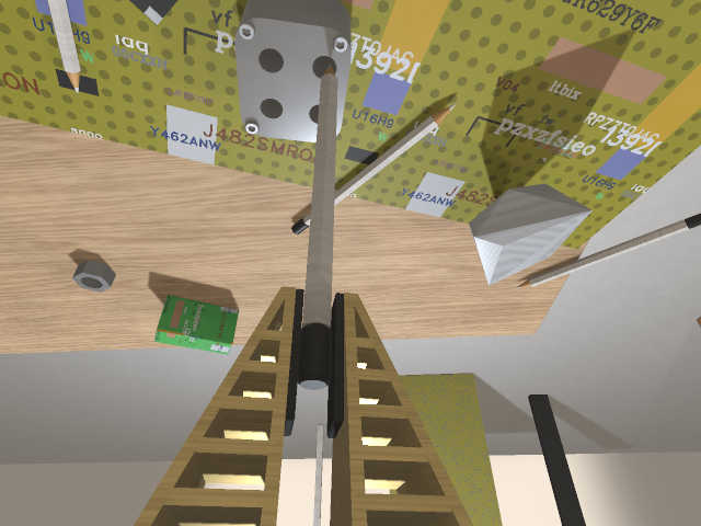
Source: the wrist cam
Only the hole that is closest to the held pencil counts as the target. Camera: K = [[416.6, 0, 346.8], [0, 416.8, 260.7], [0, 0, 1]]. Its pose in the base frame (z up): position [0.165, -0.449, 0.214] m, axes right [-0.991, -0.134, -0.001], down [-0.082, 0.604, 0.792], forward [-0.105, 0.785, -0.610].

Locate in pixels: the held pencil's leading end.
(330, 65)
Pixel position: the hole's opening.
(324, 67)
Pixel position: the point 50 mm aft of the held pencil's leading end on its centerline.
(326, 134)
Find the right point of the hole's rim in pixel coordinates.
(336, 69)
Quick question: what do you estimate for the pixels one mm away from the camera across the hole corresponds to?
2.2
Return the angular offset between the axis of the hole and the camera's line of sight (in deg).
28 degrees
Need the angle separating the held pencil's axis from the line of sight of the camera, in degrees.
27 degrees
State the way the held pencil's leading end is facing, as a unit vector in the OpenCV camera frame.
[0.00, -0.79, 0.61]
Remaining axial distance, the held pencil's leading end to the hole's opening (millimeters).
2 mm
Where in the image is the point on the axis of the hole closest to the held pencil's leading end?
(324, 70)
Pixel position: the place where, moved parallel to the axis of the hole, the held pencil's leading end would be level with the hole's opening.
(330, 63)
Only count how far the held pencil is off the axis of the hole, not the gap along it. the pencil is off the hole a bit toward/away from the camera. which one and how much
toward, 2 mm
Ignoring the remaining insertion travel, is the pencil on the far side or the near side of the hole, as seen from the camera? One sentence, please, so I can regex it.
It is on the near side.
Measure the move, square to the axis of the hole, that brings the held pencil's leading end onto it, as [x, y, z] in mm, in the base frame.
[2.2, 2.5, 0.0]
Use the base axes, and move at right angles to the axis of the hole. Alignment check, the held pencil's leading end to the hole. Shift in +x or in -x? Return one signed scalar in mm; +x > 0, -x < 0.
2
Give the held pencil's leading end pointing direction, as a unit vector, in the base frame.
[0.00, 0.00, -1.00]
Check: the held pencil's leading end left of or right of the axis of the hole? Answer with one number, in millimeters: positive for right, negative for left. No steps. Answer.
2
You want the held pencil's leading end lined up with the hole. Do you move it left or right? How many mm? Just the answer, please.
left, 2 mm
